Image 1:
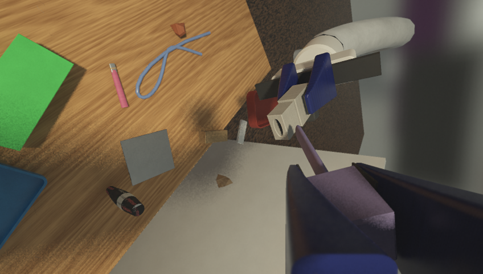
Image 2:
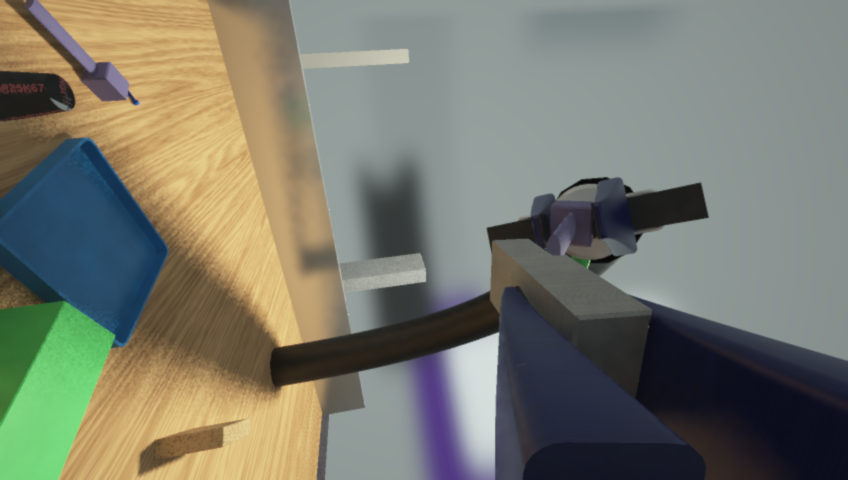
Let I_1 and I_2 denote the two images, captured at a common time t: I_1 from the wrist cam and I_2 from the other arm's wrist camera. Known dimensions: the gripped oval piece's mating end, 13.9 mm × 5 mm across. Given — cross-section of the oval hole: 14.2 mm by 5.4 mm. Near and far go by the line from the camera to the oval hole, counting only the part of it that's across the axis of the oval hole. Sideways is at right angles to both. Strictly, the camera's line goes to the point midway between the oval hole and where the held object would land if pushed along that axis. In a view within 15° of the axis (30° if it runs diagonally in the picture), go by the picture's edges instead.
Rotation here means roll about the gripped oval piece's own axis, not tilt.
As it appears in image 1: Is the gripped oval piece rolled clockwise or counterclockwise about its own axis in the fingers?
Counterclockwise
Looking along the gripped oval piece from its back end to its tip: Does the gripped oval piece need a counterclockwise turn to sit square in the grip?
No
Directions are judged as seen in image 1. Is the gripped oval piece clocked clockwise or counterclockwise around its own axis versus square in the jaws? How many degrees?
16 degrees counterclockwise
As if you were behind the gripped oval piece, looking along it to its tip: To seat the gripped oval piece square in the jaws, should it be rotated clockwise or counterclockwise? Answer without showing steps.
Clockwise
